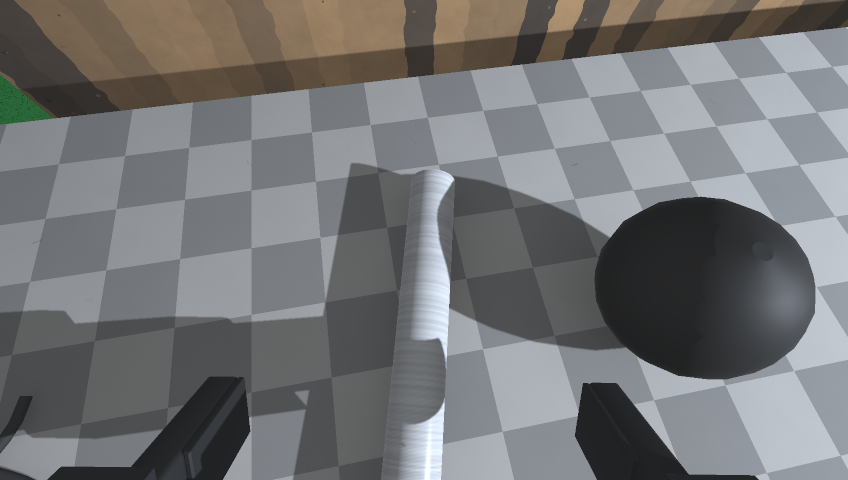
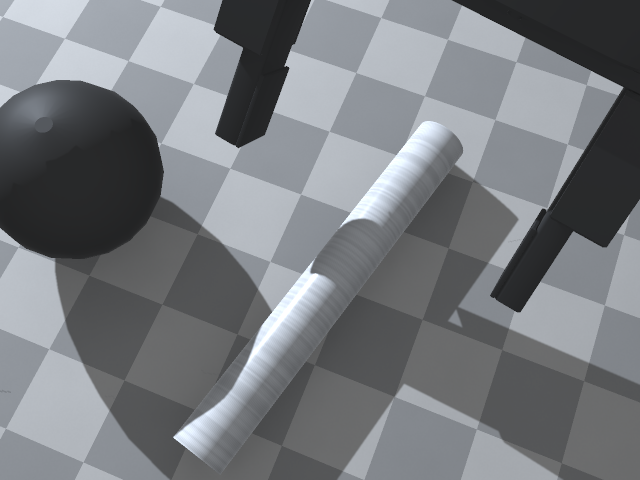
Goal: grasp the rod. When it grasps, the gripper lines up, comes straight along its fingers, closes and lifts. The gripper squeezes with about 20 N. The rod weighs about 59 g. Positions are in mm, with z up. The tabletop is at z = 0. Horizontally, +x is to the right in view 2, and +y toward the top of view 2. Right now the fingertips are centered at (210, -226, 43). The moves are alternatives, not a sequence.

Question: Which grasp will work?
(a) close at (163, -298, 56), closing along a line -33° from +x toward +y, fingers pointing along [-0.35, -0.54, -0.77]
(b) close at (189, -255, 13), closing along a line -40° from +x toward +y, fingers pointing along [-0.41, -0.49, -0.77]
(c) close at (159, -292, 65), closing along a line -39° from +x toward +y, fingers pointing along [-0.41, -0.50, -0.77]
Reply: (b)

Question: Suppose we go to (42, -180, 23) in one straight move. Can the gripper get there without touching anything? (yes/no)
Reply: no

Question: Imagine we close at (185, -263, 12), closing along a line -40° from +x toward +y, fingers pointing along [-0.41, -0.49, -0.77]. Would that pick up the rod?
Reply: Yes

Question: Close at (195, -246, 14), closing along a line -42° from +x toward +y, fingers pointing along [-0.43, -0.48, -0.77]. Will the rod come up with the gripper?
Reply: Yes

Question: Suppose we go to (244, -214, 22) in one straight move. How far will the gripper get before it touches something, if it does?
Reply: All the way

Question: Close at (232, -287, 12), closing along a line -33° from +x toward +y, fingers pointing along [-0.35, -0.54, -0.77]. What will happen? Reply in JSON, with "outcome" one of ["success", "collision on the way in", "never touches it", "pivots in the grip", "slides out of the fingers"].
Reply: {"outcome": "collision on the way in"}
